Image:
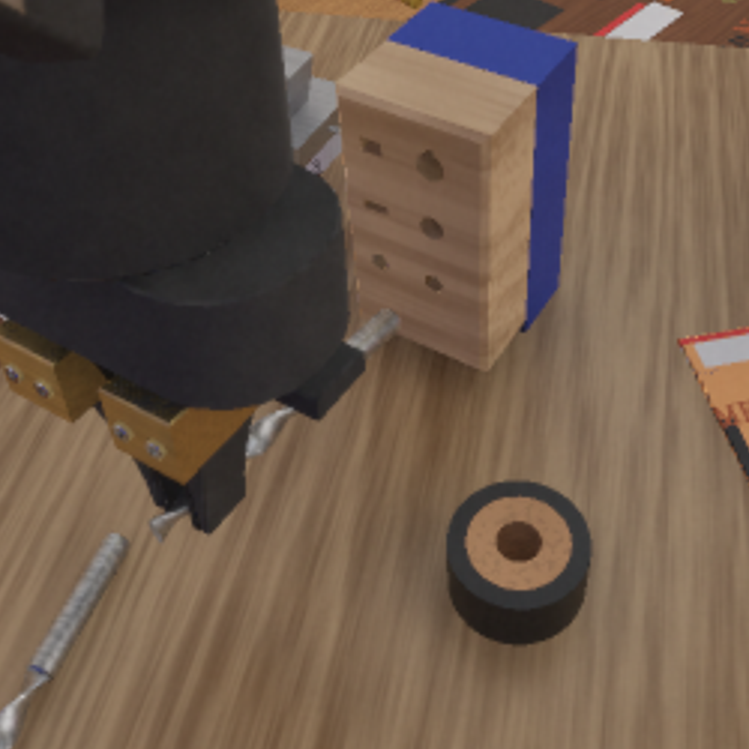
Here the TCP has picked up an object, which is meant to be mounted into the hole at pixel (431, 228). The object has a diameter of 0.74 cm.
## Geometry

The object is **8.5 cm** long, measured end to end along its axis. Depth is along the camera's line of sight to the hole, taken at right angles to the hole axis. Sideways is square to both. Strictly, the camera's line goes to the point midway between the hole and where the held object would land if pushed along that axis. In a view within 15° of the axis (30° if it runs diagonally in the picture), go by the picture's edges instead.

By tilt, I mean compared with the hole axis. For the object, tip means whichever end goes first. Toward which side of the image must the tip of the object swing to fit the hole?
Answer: Left
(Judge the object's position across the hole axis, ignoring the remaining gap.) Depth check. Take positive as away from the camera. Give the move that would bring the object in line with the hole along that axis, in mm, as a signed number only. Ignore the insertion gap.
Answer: -18.0
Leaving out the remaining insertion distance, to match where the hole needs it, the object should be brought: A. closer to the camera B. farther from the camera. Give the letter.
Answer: A
